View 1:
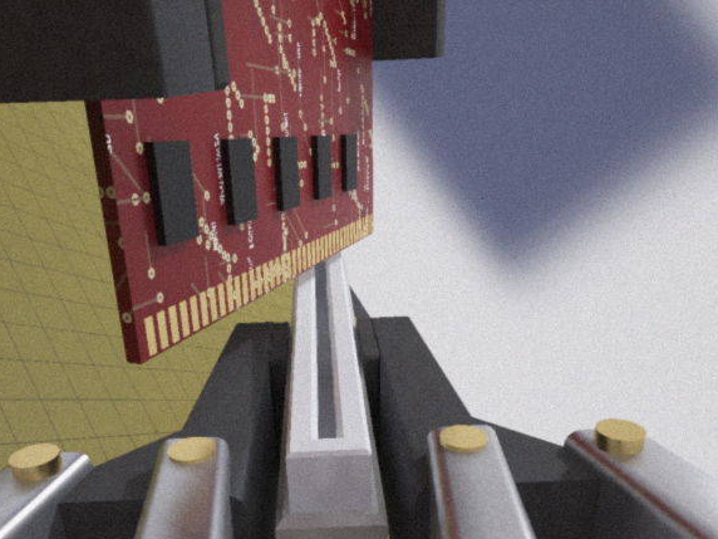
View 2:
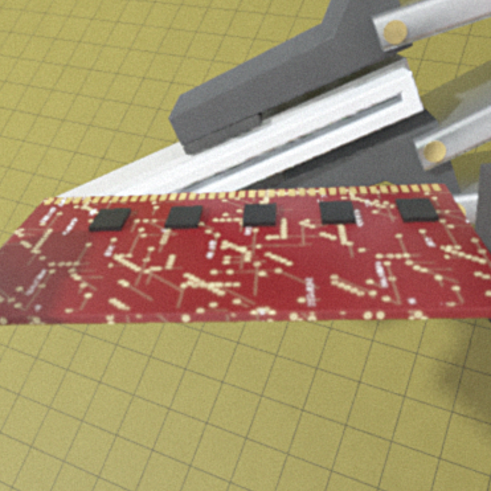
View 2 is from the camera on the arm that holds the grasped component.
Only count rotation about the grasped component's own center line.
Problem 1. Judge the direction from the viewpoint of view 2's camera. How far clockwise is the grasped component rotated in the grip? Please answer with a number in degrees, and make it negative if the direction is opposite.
0
